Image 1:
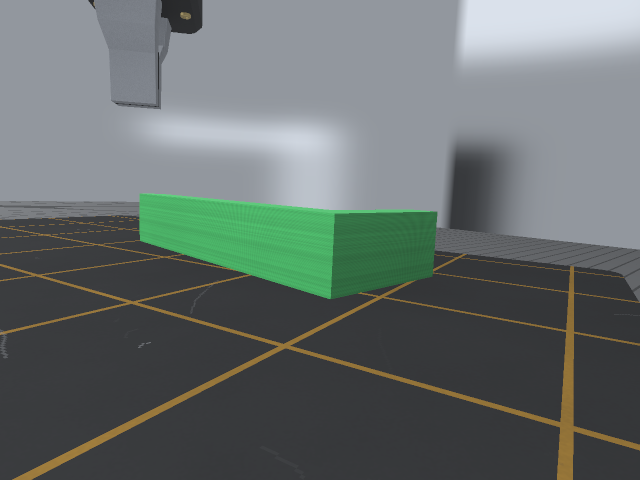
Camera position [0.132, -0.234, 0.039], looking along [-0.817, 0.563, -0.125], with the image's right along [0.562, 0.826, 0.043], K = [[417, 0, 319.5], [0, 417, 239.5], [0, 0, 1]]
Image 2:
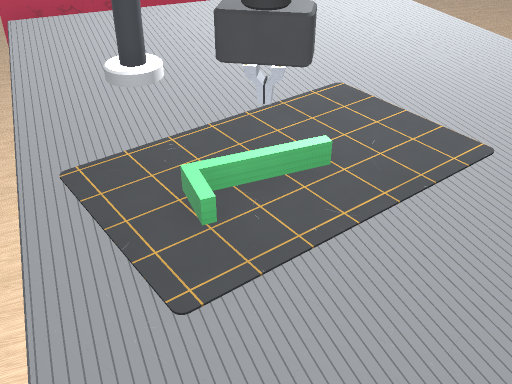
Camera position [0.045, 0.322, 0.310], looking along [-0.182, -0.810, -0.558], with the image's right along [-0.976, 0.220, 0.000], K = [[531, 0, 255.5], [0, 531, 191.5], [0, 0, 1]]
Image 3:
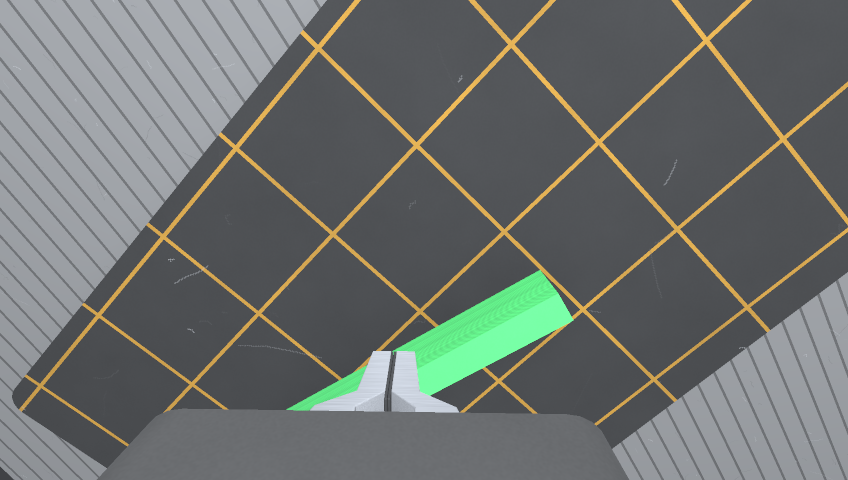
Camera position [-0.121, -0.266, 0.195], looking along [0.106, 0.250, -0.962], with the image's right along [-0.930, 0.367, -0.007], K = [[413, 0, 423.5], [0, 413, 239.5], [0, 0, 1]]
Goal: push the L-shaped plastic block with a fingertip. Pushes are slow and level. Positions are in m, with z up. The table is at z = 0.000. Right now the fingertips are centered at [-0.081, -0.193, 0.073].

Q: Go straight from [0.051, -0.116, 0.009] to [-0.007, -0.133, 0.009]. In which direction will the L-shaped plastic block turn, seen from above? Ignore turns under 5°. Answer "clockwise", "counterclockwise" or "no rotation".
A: no rotation
